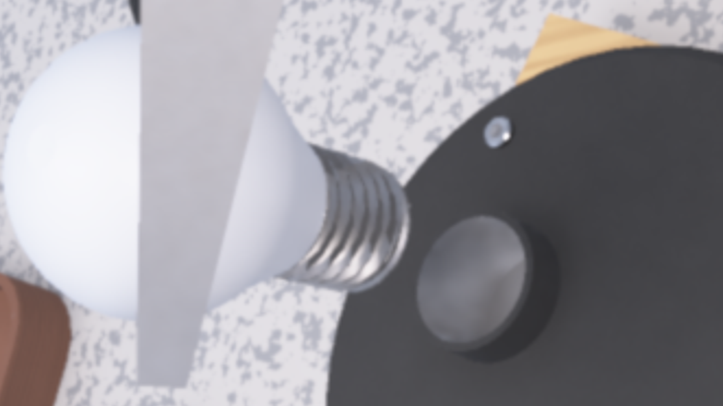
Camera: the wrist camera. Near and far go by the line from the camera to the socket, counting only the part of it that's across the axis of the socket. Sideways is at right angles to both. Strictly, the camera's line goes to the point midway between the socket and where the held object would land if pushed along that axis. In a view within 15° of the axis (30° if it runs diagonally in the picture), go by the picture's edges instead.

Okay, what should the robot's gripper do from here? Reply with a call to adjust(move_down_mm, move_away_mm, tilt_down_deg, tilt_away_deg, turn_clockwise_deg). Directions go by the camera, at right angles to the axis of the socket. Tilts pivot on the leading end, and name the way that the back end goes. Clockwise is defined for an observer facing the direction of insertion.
adjust(0.1, 4.6, -6, 6, 0)
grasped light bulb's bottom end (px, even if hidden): [359, 228]
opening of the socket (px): [469, 279]
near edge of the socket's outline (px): [516, 300]
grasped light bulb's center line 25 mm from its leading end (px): [224, 193]
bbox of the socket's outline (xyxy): [417, 216, 524, 342]
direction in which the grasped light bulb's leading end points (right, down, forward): [0.70, 0.11, 0.71]
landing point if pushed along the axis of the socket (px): [493, 289]
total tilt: 9 deg
